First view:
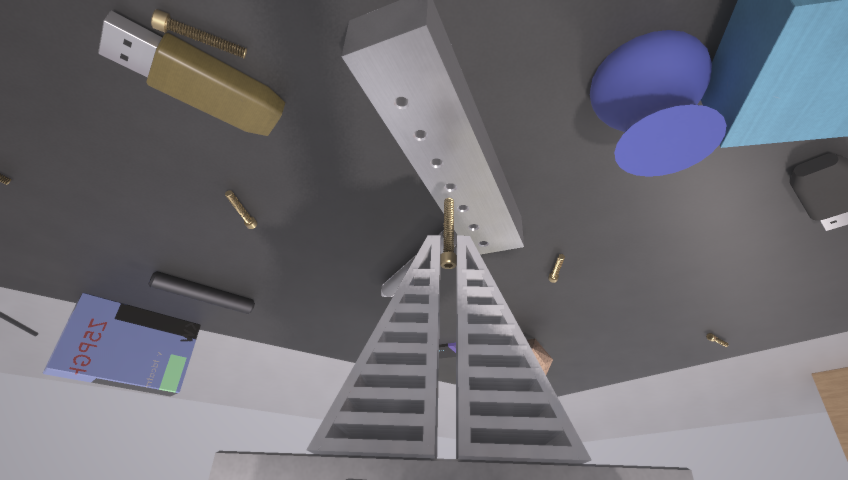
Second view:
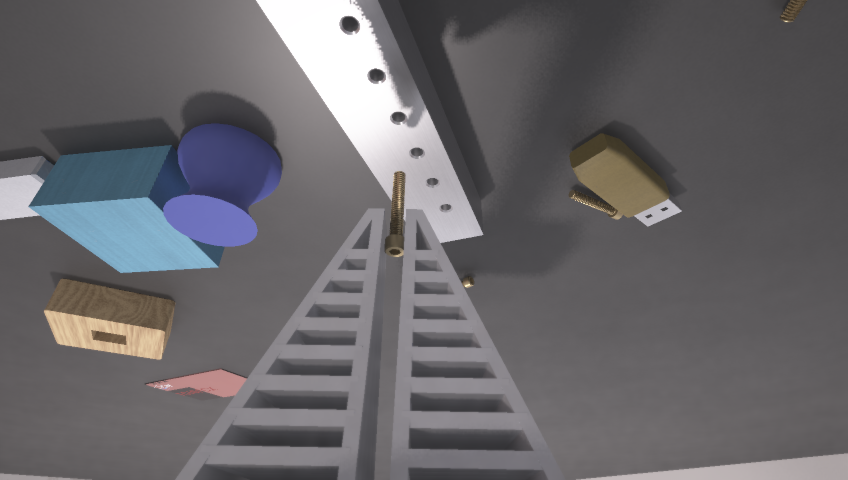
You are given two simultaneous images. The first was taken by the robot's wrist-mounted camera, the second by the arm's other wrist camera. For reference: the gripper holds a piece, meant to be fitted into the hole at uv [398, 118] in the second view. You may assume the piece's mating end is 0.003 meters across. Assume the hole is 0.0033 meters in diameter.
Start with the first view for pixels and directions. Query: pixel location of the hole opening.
(450, 187)

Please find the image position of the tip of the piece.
(449, 200)

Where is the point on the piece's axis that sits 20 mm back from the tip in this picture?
(448, 259)

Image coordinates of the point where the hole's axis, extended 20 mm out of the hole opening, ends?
(450, 239)

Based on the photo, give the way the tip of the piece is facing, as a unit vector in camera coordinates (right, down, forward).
[0.04, -0.85, 0.53]

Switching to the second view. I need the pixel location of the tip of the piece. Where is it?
(399, 174)

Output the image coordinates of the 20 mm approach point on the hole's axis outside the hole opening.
(394, 181)

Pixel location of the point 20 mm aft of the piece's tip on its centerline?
(395, 244)

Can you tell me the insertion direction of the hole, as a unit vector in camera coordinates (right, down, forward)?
[0.02, -0.83, 0.55]

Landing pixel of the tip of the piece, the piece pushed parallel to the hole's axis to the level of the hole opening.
(401, 141)

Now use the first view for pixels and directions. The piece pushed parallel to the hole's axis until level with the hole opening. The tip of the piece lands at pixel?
(449, 171)

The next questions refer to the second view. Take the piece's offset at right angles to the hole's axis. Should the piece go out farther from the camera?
No

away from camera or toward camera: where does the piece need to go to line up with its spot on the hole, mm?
toward camera, 8 mm

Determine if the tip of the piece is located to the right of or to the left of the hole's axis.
right

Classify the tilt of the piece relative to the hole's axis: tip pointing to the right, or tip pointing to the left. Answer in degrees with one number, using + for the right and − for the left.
0

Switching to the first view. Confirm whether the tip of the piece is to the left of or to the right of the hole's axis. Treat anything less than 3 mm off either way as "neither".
neither

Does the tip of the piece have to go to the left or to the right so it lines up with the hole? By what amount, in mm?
0 mm
